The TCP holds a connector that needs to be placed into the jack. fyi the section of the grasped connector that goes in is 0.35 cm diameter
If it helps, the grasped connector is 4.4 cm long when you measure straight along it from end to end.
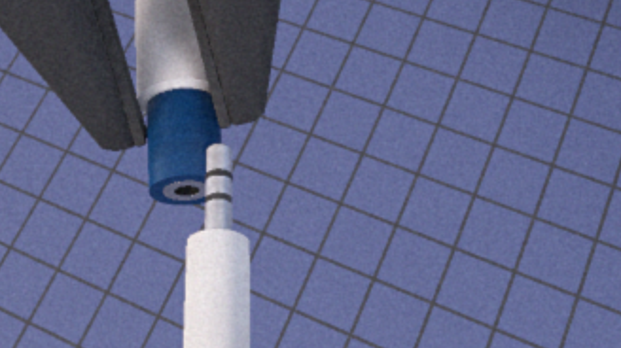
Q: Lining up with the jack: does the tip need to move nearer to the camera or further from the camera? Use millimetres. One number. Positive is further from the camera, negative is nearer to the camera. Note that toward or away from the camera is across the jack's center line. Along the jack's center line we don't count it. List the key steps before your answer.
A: Tip at [219, 148], jack at [186, 190]
Gap along the axis ≈ 3.6 mm
Pushed straight in, it lands at [217, 124]
Its miss has a component of 64.3 px nearer to the camera
Scale that way ≈ 2.88 px/mm
Offset = 64.3 / 2.88 = 22.3 mm
=> 22.3

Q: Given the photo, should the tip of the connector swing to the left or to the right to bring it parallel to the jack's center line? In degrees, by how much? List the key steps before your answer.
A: Tip at [219, 148]
20 mm back along its center line: [217, 287]
If it were straight, that would be at [229, 292]
The difference has a component of 11.6 px to the left
At about 8.06 px/mm, that's 11.6 / 8.06 = 1.4 mm
Its tail end leans asin(1.4 / 20) = 4° that way, so its tip points to the right
=> 4° left

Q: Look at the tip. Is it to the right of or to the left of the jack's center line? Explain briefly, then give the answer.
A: Tip at [219, 148], jack at [186, 190]
Gap along the axis ≈ 3.6 mm
Pushed straight in, it lands at [217, 124]
Its miss has a component of 34.6 px to the right
Scale that way ≈ 6.82 px/mm
Offset = 34.6 / 6.82 = 5.1 mm
=> Right

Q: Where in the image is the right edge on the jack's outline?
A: [199, 189]

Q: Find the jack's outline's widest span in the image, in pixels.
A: 26

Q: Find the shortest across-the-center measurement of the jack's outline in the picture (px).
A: 10

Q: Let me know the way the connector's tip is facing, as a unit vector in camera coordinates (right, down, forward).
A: [0.02, -0.81, 0.59]
